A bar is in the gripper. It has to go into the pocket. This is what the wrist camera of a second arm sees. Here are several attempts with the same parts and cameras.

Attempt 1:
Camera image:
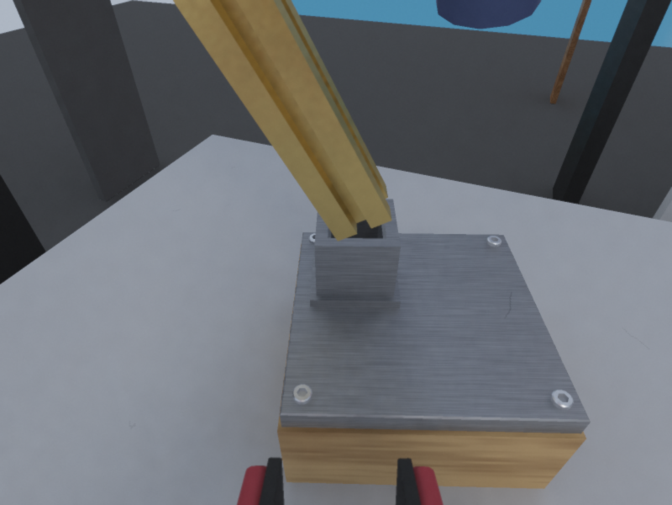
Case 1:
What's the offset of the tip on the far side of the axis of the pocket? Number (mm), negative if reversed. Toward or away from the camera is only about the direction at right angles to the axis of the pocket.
-14.8
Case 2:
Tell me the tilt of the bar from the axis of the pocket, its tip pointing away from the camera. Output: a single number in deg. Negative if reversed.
5.5
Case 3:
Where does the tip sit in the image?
[362, 212]
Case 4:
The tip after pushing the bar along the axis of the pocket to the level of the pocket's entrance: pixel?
[360, 251]
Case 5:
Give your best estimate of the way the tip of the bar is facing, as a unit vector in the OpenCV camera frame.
[0.46, 0.64, 0.62]

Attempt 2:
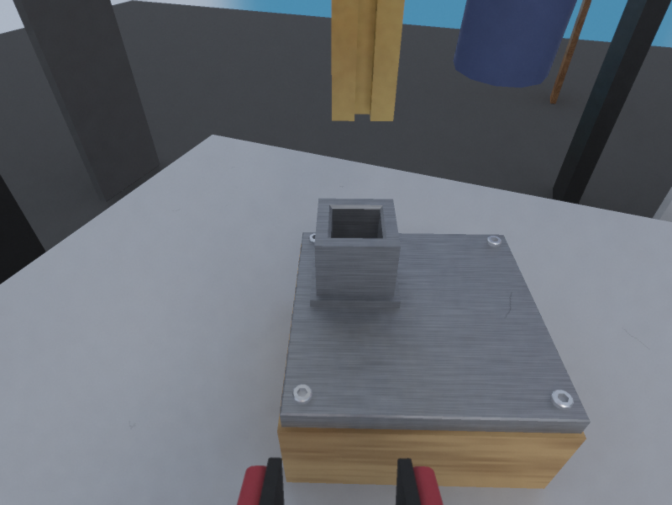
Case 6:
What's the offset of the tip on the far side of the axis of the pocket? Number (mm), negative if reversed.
0.0
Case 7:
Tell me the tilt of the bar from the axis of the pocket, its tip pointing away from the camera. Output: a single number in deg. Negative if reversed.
0.0
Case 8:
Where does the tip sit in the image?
[361, 109]
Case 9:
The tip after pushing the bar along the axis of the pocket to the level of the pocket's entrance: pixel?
[356, 220]
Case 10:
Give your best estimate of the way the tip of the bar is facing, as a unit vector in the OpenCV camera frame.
[0.00, 0.76, 0.65]

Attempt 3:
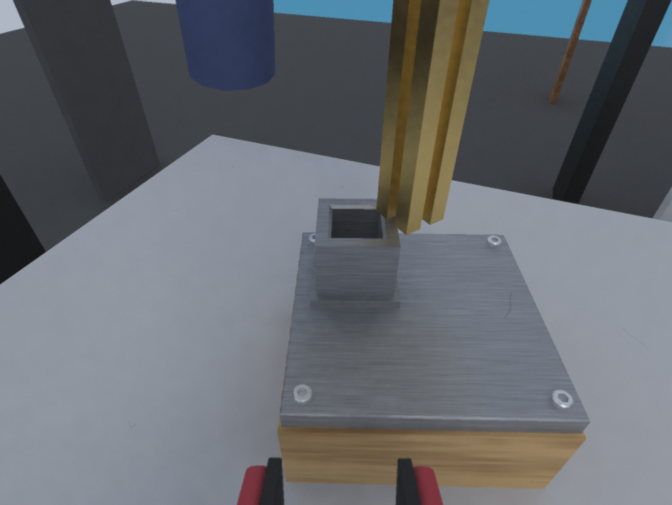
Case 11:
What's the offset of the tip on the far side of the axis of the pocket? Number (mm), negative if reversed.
5.2
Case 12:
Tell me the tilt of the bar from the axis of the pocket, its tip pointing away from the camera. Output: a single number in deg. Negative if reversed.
0.0
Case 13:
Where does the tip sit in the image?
[409, 215]
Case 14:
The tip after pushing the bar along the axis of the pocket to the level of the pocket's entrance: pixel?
[409, 215]
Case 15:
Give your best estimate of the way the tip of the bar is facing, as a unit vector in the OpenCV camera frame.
[0.00, 0.76, 0.65]

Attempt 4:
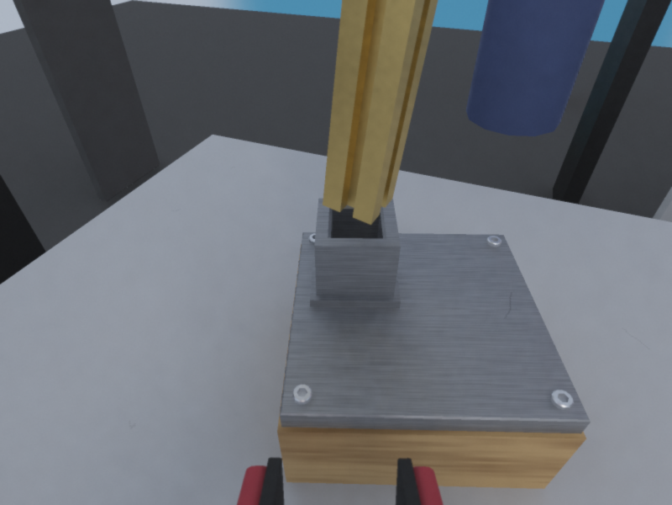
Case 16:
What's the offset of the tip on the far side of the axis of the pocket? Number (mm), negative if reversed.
-6.3
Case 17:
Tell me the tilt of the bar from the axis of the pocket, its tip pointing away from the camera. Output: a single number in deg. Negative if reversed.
0.9
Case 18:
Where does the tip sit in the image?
[358, 201]
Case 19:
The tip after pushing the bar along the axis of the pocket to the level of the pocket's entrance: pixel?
[356, 233]
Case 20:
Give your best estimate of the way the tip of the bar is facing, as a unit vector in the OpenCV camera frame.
[-0.09, 0.74, 0.67]

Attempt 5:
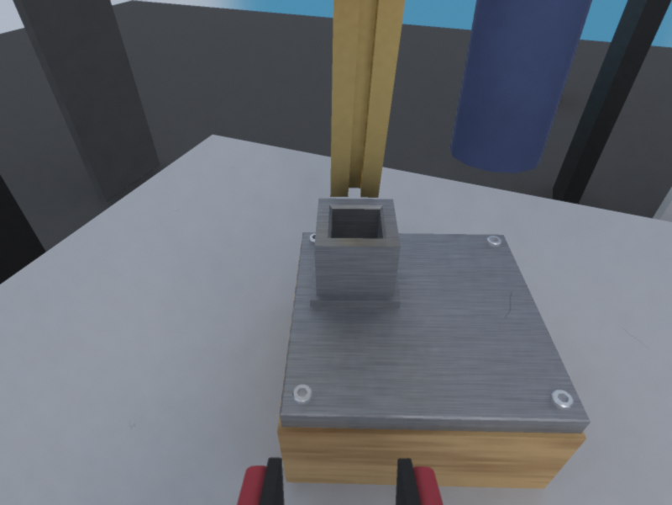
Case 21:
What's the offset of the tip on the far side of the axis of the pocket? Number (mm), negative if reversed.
11.5
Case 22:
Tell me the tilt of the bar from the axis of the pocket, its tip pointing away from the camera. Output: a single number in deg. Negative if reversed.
9.8
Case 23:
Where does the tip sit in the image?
[353, 181]
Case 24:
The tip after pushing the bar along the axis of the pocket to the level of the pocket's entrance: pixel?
[353, 200]
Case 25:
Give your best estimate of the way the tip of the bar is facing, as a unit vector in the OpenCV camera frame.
[-0.02, 0.64, 0.77]

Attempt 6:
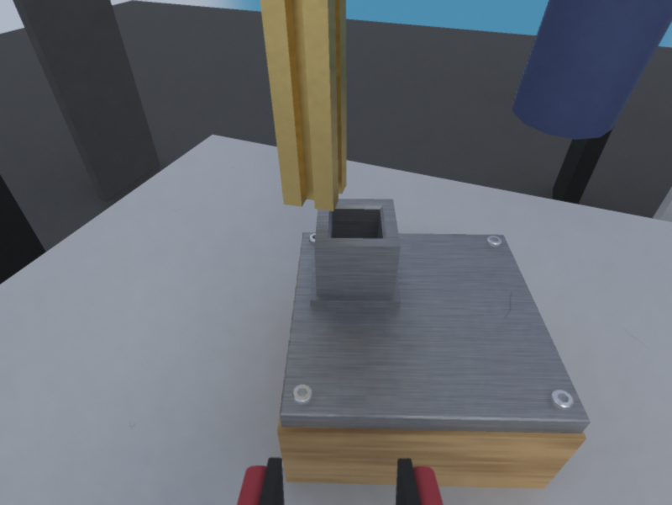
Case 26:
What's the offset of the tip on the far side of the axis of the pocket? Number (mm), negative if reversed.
0.1
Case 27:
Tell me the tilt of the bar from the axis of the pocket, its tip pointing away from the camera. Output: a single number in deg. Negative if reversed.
-1.5
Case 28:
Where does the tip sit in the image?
[316, 194]
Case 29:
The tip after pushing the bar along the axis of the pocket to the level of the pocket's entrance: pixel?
[317, 220]
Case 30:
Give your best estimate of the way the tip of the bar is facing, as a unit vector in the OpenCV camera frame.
[0.03, 0.78, 0.63]

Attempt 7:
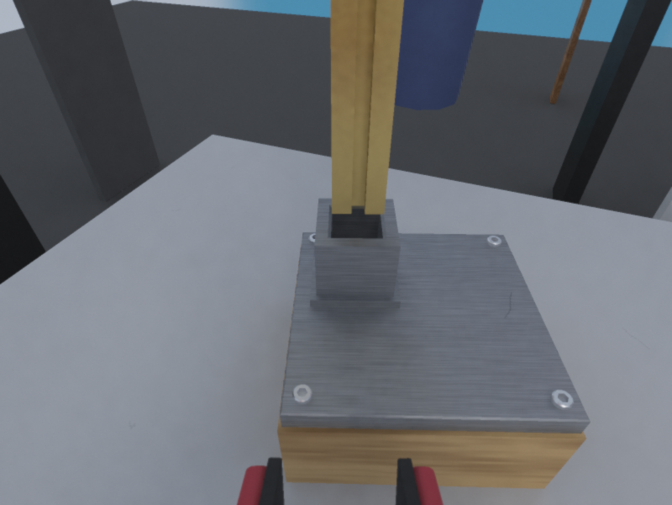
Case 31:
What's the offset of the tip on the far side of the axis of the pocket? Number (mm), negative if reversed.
-0.2
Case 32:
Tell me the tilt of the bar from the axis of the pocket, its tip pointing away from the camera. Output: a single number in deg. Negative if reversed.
0.0
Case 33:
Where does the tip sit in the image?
[357, 199]
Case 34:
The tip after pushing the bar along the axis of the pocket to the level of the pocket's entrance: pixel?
[356, 221]
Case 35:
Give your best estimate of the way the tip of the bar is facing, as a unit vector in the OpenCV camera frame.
[0.01, 0.76, 0.65]

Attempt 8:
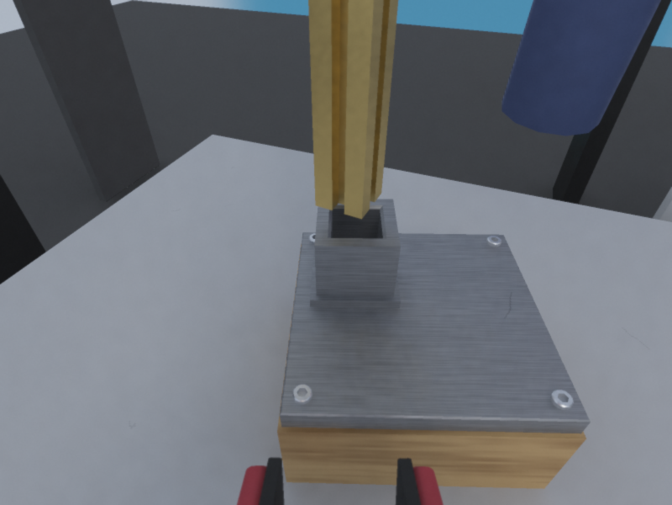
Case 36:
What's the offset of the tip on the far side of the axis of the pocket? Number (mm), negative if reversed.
0.0
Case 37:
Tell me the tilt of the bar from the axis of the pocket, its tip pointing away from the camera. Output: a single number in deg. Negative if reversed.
0.0
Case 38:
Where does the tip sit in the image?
[349, 199]
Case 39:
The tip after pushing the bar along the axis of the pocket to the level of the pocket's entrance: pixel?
[348, 220]
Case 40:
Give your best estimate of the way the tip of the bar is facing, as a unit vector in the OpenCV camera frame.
[0.00, 0.76, 0.65]
